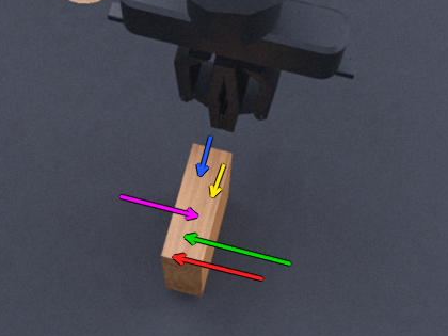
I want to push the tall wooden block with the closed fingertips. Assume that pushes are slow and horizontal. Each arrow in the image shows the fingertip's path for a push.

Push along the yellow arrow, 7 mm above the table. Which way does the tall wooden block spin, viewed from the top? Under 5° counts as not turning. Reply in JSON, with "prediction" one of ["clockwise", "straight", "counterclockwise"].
{"prediction": "straight"}
